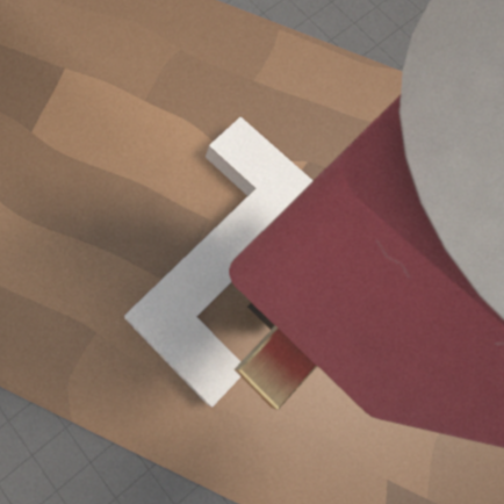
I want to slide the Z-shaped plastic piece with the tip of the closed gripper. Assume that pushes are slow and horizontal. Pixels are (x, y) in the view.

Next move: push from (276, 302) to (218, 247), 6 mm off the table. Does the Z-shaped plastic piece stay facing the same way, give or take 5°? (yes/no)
yes
